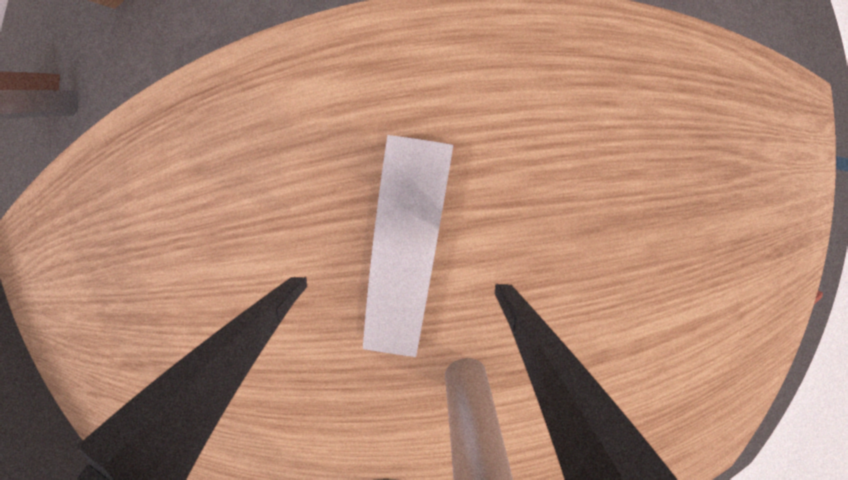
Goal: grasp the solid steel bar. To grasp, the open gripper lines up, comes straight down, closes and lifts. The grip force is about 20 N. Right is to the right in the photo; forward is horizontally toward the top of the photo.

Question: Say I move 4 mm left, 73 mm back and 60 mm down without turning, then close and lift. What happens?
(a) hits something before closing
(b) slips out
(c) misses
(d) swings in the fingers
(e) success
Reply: d
